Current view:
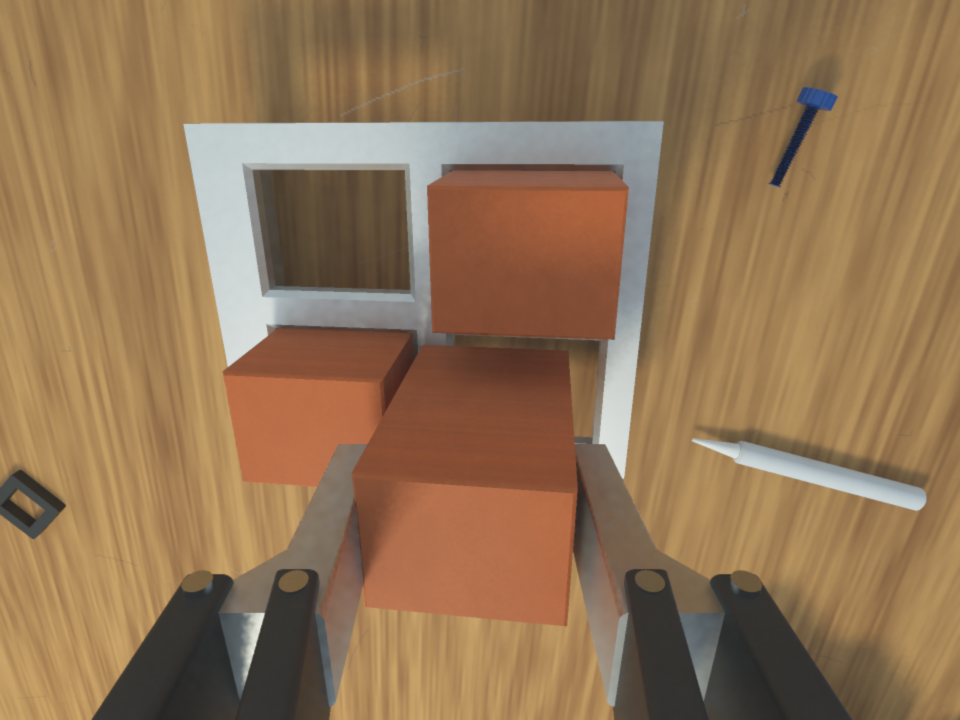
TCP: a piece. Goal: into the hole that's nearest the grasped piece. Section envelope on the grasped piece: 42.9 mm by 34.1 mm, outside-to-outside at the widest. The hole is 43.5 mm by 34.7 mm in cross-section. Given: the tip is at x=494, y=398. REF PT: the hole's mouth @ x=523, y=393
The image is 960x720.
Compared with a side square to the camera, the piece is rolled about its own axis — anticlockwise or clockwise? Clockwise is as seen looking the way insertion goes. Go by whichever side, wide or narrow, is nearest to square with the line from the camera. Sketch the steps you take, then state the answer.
Across its tip, its midline runs from x=427, y=395 to x=562, y=401
Square to the camera, that would run from x=428, y=384 to x=561, y=412
So it's rolled about 10° anticlockwise
=> anticlockwise
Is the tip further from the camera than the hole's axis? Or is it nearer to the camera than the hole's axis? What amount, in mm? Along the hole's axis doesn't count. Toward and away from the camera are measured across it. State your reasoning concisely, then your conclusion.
Tip at x=494, y=398, hole at x=523, y=393
Gap along the axis ≈ 0.1 mm
Pushed straight in, it lands at x=494, y=398
Its miss has a component of 9.4 px further from the camera
Scale that way ≈ 2.94 px/mm
Offset = 9.4 / 2.94 = 3.2 mm
=> 3.2 mm further
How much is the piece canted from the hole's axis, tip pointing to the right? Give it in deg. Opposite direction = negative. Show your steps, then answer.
Tip at x=494, y=398
50 mm back along its center line: x=474, y=496
If it were straight, that would be at x=474, y=496
The difference has a component of 0.0 px to the left
At about 4.39 px/mm, that's 0.0 / 4.39 = 0.0 mm
Its rear end leans asin(0.0 / 50) = 0° that way
=> 0
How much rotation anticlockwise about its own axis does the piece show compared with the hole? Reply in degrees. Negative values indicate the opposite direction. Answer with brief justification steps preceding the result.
Across its tip, its midline runs from x=427, y=395 to x=562, y=401
Matched to the hole, that would run from x=427, y=395 to x=562, y=401
So it's rolled about 0°
=> 0
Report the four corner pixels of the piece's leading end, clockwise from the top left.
x=425, y=346, x=565, y=351, x=560, y=448, x=429, y=440
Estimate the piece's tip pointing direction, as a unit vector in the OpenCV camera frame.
[0.13, -0.38, 0.91]
